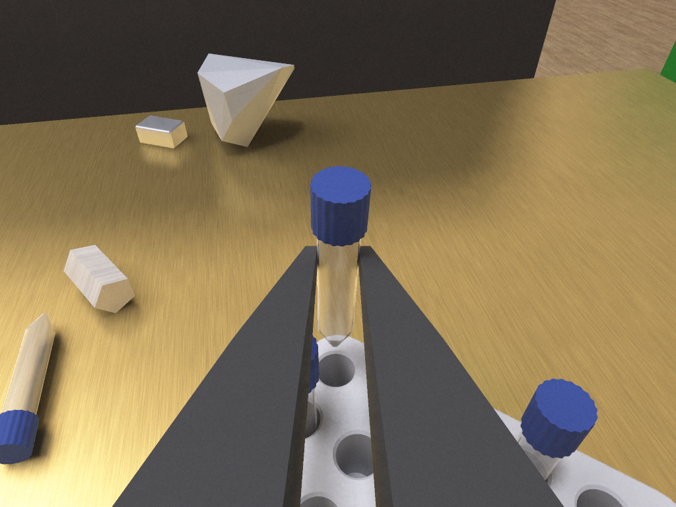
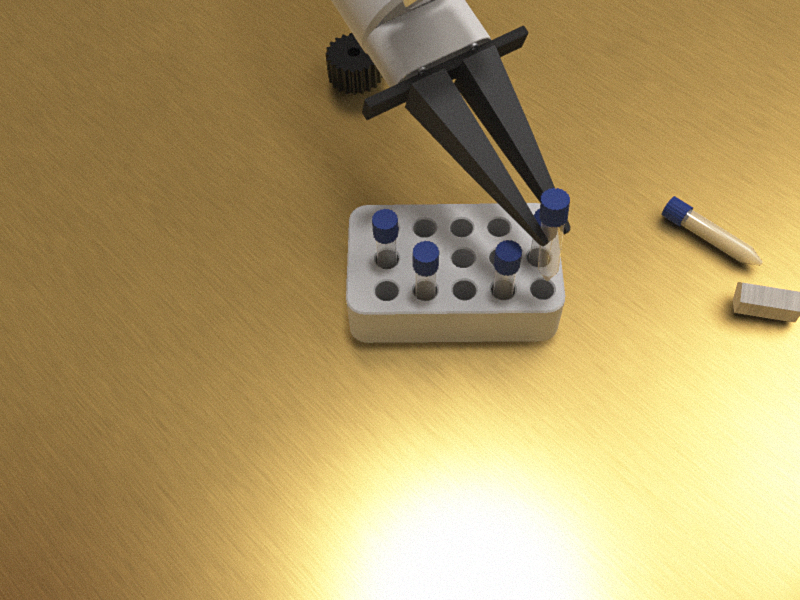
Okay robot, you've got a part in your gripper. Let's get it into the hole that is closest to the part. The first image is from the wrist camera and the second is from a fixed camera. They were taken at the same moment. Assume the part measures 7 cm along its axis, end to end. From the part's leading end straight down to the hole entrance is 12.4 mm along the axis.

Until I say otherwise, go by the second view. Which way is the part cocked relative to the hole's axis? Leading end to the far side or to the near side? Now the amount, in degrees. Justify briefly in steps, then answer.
Leading end at x=547, y=278
50 mm back along its center line: x=552, y=223
If it were straight, that would be at x=558, y=226
The difference has a component of 2.0 px to the far side
At about 1.51 px/mm, that's 2.0 / 1.51 = 1.3 mm
Its upper end leans asin(1.3 / 50) = 1° that way, so its leading end points to the near side
Answer: 1 degree to the near side

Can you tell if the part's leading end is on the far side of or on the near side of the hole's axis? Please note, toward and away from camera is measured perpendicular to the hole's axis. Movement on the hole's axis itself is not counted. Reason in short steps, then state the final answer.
The second view: leading end at x=547, y=278, hole at x=542, y=288
The first view: leading end at x=334, y=343, hole at x=335, y=368
Let g be the gap along the axis, d the offset away from the second view's camera, and s the offset to the right in the second view
s ≈ 1.6 mm
In the second view it looks 6.0 mm out along the axis: 0.56 g + 0.83 d = 6.0
In the first view it looks 8.5 mm out along the axis: 0.56 g - 0.56 d + 0.61 s = 8.5
Solving: g = 12.3 mm, d = -1.1 mm
Answer: Near side
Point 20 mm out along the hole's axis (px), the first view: x=335, y=334
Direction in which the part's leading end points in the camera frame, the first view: [-0.03, 0.69, 0.72]
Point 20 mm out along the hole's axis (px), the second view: x=546, y=269
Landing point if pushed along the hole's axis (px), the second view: x=544, y=290
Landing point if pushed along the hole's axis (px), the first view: x=334, y=363

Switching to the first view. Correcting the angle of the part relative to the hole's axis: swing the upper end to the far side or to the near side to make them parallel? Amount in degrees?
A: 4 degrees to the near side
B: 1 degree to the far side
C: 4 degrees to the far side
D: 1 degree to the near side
C
